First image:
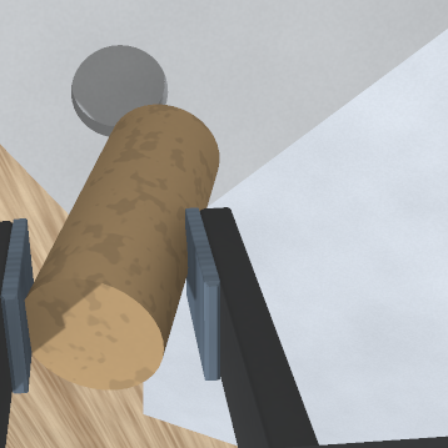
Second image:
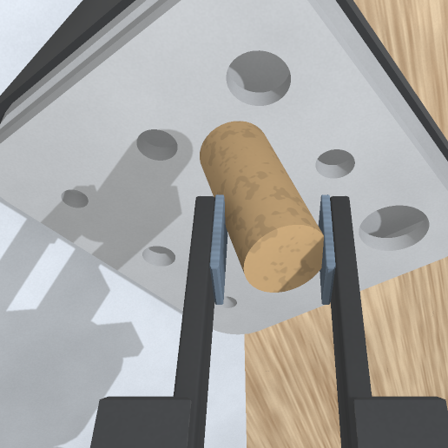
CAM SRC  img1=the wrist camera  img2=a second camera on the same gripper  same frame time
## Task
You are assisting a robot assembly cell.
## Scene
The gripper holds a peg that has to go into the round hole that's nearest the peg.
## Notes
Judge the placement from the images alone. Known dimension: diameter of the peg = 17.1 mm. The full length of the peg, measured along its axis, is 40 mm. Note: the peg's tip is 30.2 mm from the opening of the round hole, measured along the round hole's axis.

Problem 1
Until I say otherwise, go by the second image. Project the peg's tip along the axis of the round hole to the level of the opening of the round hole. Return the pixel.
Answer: (238, 78)
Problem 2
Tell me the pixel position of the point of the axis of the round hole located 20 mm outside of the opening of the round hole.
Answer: (257, 126)
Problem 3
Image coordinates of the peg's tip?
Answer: (234, 152)
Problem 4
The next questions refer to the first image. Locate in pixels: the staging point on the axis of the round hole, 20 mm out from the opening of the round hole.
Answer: (124, 130)
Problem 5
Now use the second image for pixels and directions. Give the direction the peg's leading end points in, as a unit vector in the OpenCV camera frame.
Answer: [-0.30, -0.63, 0.71]
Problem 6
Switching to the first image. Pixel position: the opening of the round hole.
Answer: (119, 92)
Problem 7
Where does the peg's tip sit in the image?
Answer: (163, 154)
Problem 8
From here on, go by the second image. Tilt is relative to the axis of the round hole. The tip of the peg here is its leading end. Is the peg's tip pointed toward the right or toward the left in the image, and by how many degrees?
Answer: Toward the left, 17°
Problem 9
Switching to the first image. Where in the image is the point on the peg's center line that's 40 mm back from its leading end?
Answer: (90, 336)
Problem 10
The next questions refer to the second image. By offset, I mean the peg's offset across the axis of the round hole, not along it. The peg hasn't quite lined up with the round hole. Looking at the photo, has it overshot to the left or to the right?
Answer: It has overshot to the left.
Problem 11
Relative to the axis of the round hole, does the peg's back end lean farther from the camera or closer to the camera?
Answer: Closer
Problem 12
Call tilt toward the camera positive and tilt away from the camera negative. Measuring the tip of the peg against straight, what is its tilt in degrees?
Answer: -11°
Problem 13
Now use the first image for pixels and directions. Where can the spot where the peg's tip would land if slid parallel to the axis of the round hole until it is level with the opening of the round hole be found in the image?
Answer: (149, 92)
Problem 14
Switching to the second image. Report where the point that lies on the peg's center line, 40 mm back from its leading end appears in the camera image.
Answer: (286, 259)
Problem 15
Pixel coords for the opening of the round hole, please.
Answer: (258, 79)
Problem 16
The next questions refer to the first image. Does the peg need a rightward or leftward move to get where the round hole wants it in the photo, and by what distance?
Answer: Leftward, 5.3 mm
